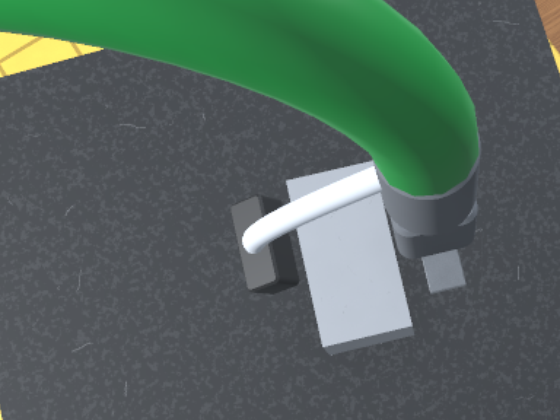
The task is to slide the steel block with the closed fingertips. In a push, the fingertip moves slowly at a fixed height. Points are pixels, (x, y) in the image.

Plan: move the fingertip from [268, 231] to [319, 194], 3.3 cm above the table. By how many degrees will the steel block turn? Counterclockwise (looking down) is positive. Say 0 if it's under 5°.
-21
